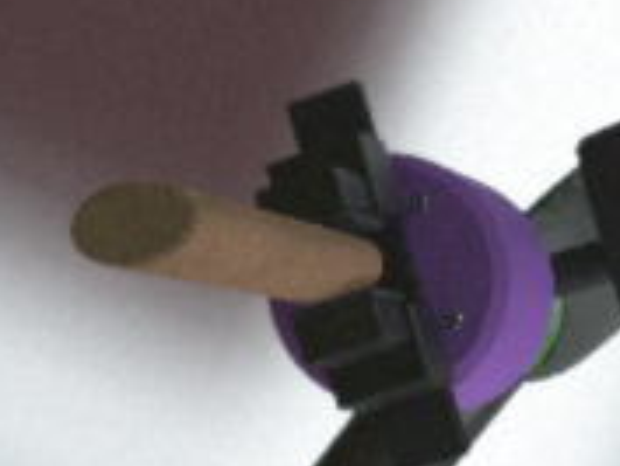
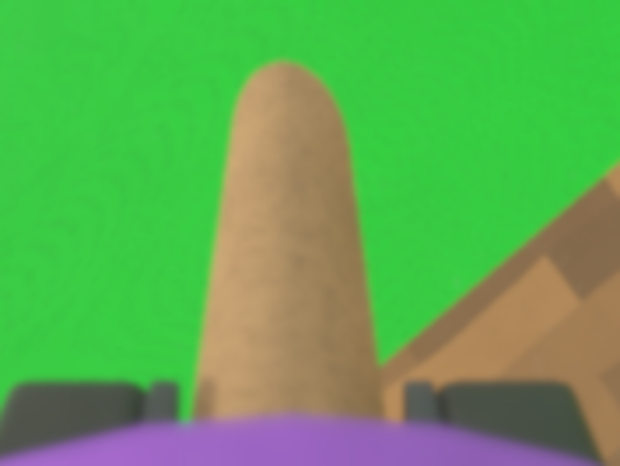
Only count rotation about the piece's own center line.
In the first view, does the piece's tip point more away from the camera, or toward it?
Toward
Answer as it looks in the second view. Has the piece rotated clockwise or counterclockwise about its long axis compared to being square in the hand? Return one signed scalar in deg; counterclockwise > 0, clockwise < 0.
8
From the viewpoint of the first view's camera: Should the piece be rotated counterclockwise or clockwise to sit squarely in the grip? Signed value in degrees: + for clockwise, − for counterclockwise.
-8
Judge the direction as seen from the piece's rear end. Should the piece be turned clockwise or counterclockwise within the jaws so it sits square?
Clockwise
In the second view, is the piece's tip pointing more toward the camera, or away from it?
Away
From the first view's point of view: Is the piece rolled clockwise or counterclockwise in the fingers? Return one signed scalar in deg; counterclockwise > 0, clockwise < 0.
-8
